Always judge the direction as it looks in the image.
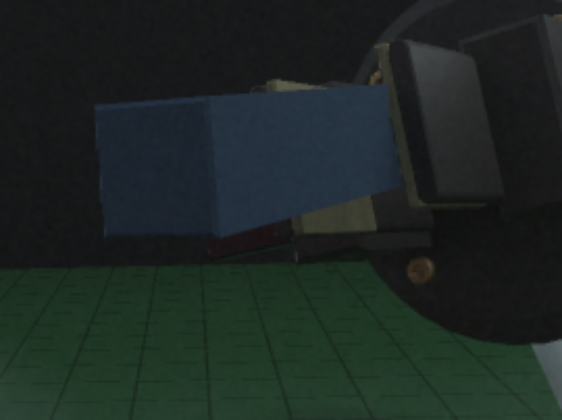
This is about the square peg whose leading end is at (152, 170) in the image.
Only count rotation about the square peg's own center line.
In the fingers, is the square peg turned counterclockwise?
no
